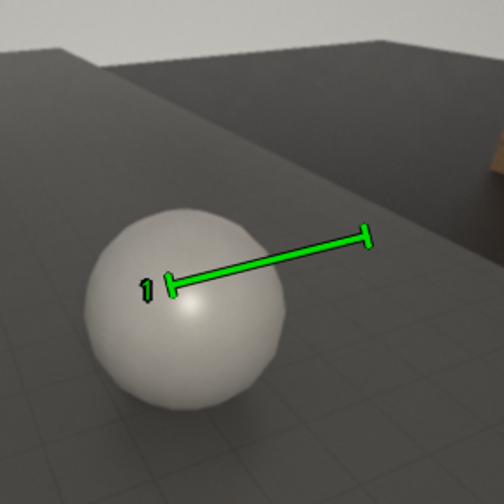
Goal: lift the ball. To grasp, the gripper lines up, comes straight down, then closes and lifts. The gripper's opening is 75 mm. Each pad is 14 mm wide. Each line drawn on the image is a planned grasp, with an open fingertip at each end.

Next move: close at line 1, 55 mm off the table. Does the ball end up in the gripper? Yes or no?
No
